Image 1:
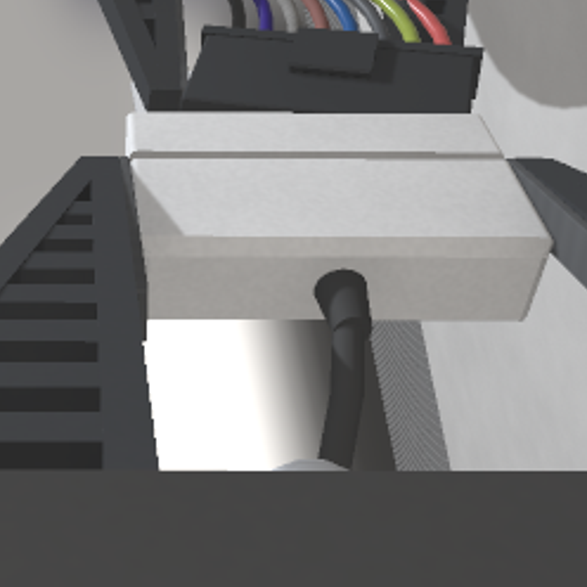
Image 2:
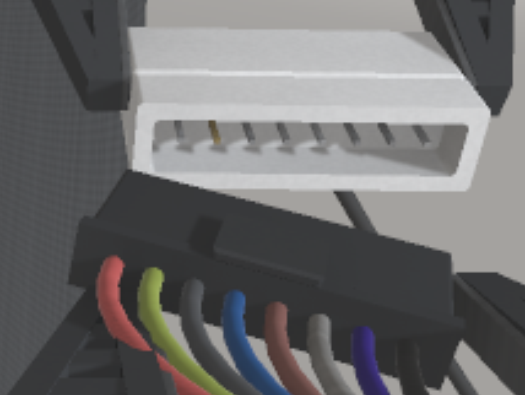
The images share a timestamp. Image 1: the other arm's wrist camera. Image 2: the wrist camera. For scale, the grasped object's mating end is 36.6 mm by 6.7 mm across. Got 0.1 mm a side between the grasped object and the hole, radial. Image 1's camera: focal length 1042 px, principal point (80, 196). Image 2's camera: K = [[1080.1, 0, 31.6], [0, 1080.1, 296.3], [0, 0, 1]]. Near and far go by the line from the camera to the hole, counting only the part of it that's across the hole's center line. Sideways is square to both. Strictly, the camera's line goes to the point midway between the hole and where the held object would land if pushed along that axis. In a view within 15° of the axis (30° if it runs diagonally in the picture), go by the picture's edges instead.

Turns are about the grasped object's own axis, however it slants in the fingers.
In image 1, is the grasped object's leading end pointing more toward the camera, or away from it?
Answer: Toward
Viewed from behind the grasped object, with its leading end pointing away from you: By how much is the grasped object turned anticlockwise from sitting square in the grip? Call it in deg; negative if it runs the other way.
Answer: -9
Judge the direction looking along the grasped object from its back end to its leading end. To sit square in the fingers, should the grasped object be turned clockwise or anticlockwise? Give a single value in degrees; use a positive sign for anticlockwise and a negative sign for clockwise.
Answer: 9
